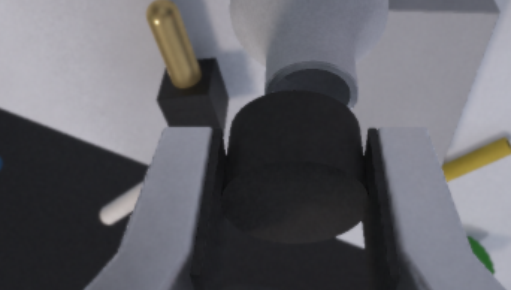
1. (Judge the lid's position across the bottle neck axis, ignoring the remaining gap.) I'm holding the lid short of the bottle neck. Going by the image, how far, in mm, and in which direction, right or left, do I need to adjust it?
3.6 mm, right

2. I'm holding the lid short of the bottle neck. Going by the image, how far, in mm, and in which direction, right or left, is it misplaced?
3.6 mm, left

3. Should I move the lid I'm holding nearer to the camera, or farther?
I should move it nearer.
